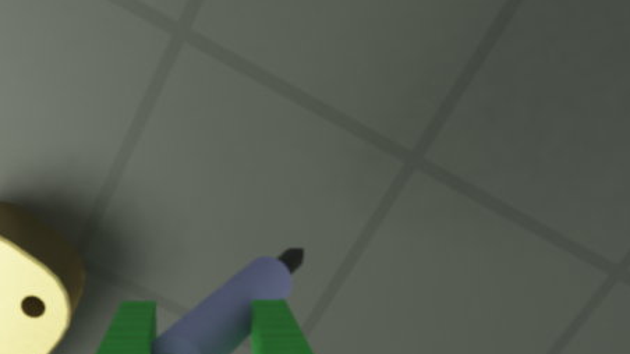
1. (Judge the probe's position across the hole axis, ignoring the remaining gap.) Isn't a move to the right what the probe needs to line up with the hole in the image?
No
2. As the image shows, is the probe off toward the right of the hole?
Yes
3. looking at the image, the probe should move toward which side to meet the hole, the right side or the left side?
the left side
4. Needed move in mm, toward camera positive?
-27.3 mm
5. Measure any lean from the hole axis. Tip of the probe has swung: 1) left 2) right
2
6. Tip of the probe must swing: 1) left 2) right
1
